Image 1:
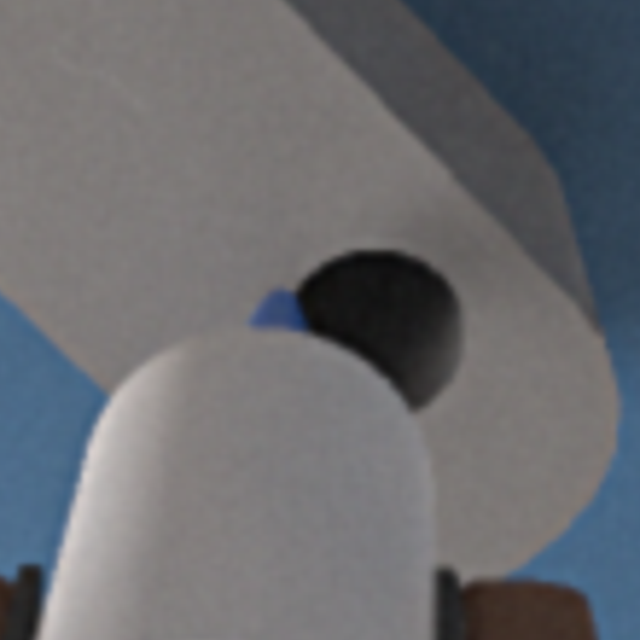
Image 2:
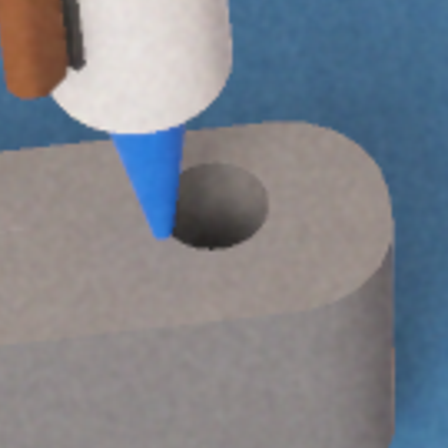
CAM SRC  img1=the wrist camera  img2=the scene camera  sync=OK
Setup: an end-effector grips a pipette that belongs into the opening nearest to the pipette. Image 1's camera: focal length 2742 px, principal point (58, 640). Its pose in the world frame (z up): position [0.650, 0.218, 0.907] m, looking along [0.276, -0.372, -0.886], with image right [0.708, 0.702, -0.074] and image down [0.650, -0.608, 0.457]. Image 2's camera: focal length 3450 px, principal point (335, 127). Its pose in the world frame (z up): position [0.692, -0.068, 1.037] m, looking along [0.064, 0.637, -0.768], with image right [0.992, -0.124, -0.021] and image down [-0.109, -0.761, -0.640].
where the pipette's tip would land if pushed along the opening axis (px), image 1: (280, 303)
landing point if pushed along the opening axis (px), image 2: (162, 232)
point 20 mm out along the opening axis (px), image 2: (205, 90)
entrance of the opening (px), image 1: (373, 337)
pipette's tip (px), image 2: (162, 231)
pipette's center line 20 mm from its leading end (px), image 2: (147, 121)
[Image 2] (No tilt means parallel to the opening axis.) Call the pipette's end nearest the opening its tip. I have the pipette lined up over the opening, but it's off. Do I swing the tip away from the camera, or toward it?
Toward the camera.
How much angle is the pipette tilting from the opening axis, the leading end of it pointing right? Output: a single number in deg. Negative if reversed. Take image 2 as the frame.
2
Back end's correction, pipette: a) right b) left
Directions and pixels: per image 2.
a
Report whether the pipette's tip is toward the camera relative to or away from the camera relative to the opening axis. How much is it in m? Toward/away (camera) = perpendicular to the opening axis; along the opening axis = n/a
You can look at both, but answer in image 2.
toward, 0.0031 m
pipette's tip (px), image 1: (280, 304)
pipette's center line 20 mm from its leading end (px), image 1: (266, 418)
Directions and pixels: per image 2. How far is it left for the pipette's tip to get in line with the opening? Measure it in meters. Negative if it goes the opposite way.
-0.0060
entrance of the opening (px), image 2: (213, 205)
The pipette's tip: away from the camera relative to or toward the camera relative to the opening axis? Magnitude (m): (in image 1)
toward, 0.0027 m
